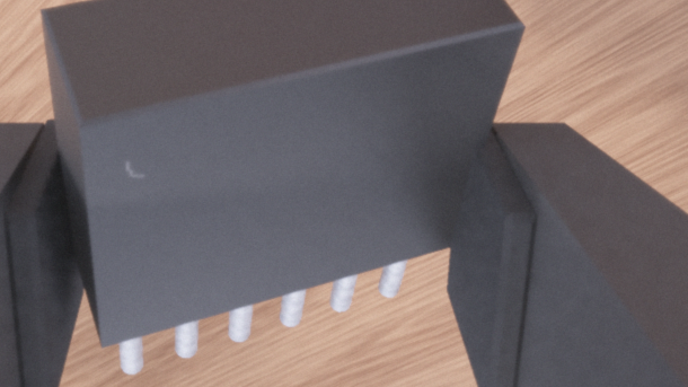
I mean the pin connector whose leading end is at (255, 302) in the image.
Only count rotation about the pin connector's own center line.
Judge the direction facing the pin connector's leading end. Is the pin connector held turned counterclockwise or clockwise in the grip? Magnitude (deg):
clockwise, 20 deg

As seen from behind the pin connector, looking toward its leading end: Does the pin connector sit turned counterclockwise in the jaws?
yes

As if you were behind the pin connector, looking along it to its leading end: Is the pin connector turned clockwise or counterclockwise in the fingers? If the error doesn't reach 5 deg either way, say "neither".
counterclockwise

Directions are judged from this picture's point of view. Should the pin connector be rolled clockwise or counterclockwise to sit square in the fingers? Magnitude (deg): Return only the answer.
clockwise, 20 deg
